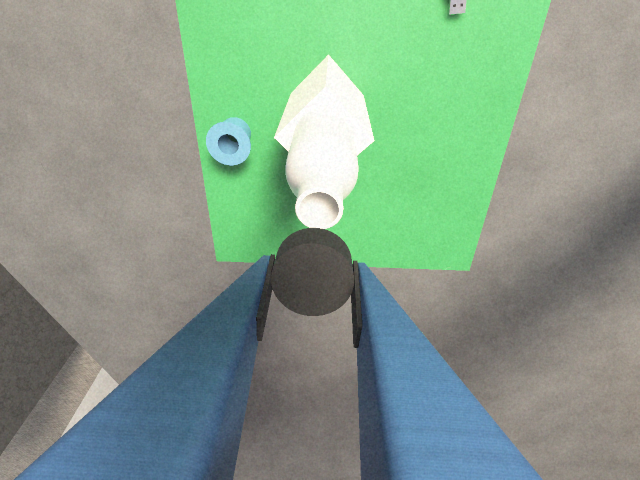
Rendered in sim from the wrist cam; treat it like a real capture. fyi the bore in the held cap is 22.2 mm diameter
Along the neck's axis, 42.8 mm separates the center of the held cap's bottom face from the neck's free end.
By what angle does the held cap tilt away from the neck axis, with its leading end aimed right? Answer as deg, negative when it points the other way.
0
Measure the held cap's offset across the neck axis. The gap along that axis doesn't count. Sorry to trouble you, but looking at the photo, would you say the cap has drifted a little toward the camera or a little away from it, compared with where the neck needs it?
toward
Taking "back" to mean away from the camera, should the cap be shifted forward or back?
back
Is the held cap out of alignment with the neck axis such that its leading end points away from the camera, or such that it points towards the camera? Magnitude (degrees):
10 deg away
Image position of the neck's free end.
[319, 209]
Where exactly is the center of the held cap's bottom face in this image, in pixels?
[313, 262]
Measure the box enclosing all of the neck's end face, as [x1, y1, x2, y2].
[296, 189, 342, 229]
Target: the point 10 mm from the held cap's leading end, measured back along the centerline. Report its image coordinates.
[312, 276]
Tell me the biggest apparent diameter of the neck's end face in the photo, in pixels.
46
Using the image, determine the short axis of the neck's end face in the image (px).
40
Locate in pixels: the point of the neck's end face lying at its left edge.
[296, 208]
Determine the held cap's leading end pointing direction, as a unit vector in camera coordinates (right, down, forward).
[0.02, -0.40, 0.91]
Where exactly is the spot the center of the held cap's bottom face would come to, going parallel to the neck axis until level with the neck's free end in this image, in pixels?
[318, 202]
